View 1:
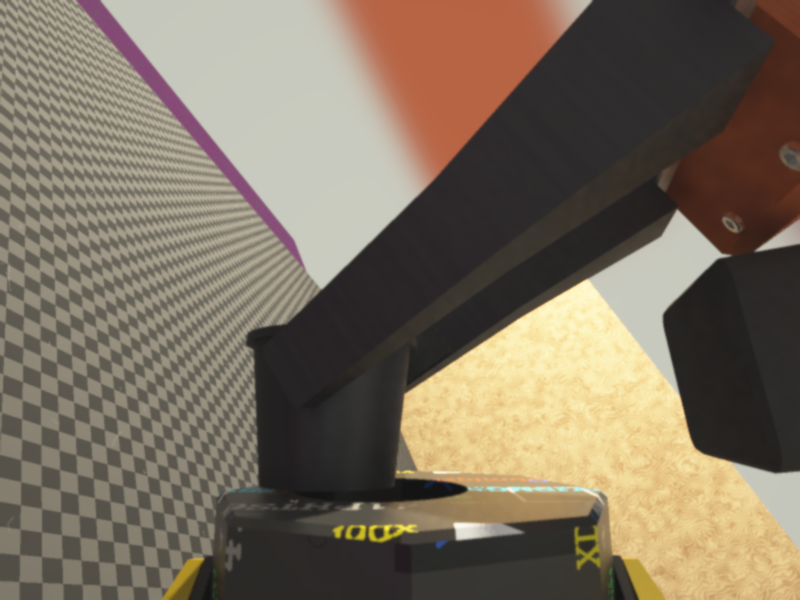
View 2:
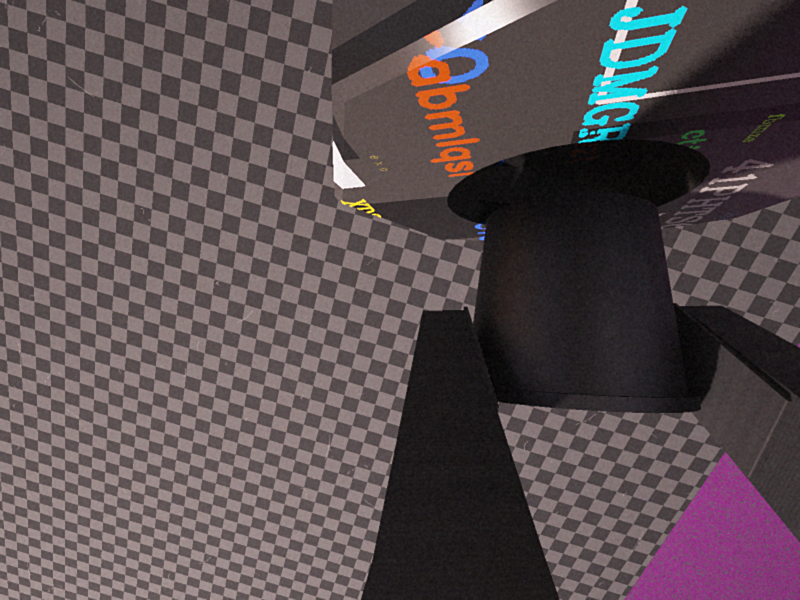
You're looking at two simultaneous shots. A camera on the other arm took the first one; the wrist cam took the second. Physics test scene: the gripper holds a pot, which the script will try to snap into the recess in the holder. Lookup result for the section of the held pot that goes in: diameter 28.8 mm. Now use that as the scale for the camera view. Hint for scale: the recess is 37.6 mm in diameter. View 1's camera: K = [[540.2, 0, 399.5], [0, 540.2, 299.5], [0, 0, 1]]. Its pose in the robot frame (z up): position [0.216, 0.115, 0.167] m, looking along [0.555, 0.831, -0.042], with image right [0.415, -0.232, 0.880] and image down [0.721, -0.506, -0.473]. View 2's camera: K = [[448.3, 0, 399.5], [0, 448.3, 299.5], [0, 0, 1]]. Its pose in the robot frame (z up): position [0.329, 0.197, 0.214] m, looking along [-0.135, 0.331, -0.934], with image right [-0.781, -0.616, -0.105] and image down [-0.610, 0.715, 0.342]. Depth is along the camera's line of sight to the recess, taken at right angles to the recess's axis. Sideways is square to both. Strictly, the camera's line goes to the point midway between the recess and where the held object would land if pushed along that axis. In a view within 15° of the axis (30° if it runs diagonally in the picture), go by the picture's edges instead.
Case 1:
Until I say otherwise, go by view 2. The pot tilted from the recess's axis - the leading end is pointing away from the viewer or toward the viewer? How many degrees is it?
away, 1 degree

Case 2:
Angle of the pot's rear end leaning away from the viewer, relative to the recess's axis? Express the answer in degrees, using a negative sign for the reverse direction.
-1

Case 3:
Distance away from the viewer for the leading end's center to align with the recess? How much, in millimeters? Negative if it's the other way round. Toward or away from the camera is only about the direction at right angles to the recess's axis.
-11.6

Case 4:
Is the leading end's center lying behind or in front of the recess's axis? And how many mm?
behind, 11.6 mm

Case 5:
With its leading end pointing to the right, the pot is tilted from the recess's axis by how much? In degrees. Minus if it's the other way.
3

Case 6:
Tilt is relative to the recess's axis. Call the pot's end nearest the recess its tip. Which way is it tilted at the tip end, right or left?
right
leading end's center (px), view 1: (327, 485)
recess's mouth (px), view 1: (381, 488)
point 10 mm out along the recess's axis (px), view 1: (381, 440)
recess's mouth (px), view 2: (566, 195)
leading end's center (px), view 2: (566, 220)
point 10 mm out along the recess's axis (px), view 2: (569, 257)
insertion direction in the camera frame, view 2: [-0.01, -0.99, 0.12]
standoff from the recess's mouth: 0.8 mm
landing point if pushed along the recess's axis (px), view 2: (566, 216)
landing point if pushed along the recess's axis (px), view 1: (327, 489)
